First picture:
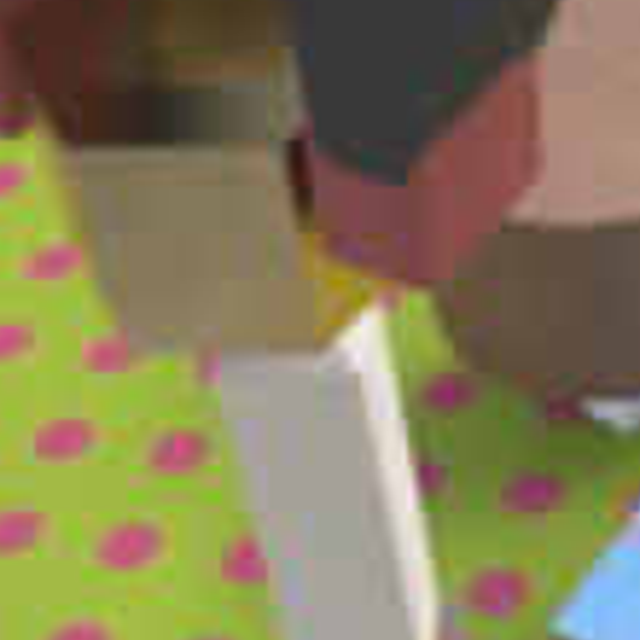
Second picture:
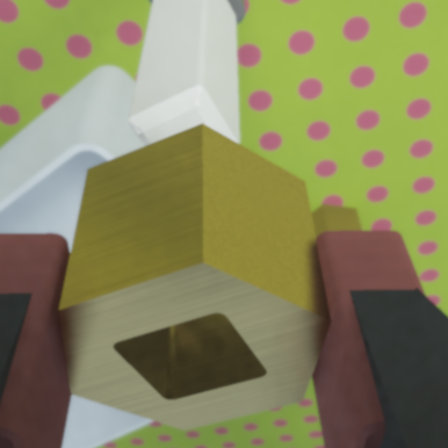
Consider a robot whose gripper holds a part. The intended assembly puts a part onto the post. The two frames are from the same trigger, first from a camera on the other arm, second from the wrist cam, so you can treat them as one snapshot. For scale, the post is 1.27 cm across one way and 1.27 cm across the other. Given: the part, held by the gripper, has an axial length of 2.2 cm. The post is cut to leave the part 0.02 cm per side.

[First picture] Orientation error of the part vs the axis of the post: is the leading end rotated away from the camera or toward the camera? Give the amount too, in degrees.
away, 3°
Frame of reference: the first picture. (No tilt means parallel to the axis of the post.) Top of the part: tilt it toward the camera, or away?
Away
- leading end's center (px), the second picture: (193, 218)
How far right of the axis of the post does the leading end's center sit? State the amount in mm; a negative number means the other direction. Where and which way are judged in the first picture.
-1
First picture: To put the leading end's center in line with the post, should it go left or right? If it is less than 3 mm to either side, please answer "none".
none
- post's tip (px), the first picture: (292, 310)
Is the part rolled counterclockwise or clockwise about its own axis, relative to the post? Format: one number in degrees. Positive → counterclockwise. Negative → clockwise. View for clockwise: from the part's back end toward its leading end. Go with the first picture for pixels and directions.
-3
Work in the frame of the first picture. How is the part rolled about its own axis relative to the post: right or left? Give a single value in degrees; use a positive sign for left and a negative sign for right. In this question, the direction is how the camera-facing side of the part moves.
+3
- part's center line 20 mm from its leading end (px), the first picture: (214, 50)
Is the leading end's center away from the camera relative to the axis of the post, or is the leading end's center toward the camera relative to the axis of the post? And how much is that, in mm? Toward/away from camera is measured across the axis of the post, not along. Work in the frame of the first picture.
toward, 4 mm
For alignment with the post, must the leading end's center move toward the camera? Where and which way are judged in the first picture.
no
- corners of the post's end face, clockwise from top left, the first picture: (240, 273), (358, 267), (345, 349), (223, 356)
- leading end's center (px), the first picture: (259, 233)
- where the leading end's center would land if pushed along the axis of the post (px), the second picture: (196, 162)
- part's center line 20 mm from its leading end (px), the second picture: (192, 342)
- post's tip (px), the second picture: (184, 142)
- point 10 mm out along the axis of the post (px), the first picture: (272, 226)
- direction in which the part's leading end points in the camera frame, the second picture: [-0.01, -0.70, 0.72]
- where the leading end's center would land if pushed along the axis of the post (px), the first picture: (285, 342)
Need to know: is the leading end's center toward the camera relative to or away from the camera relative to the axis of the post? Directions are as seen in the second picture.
away
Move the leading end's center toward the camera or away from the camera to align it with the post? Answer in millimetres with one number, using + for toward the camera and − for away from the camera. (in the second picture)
+3
